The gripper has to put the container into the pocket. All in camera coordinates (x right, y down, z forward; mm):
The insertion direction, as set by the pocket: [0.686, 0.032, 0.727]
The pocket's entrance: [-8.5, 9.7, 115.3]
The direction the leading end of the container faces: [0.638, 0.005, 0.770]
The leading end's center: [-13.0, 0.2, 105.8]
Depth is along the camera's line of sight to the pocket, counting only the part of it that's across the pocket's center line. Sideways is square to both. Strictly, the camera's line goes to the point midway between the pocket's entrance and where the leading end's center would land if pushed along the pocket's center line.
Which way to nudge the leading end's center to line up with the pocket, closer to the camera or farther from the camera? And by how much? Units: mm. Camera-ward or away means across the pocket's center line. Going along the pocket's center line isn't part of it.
3.5 mm farther

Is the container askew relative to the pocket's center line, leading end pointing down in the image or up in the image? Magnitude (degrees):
1.7 degrees up

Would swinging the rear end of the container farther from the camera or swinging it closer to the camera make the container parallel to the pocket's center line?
farther

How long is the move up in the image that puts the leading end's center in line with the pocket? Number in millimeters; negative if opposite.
-9.1
